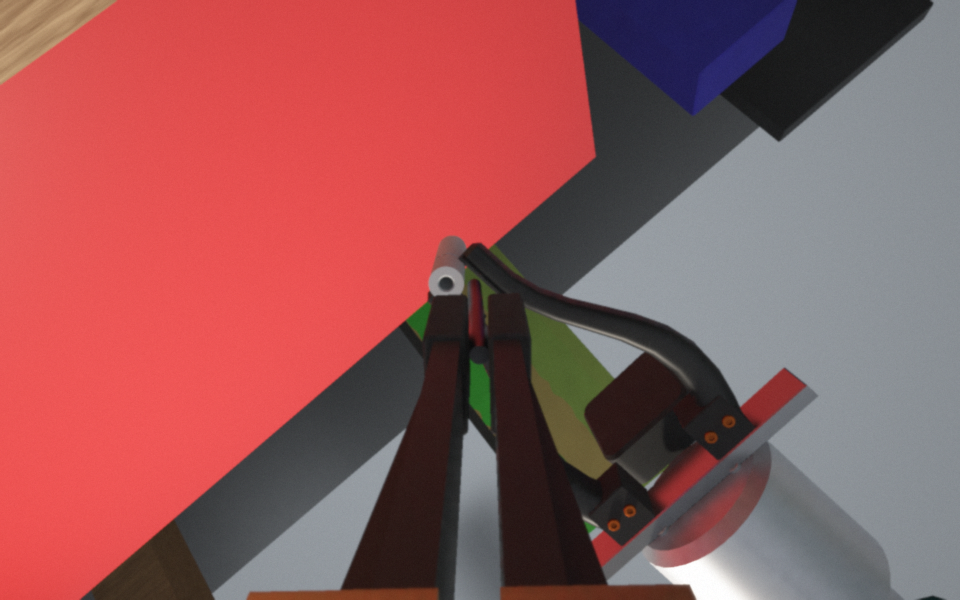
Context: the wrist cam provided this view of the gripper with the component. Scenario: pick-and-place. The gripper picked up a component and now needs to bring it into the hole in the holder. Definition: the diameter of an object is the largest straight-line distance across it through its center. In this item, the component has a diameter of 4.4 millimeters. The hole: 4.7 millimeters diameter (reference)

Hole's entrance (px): (446, 283)
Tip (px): (474, 285)
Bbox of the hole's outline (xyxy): [438, 276, 453, 290]
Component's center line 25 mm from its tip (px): (475, 307)
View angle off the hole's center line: 16°
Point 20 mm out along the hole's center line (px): (443, 302)
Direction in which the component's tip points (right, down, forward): [-0.03, -0.27, 0.96]
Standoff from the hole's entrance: 1.4 mm
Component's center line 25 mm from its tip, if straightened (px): (474, 309)
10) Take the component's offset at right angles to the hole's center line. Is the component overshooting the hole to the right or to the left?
right
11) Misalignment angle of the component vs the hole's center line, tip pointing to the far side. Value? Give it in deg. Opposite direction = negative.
+1
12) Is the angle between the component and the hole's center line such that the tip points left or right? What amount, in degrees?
1° left
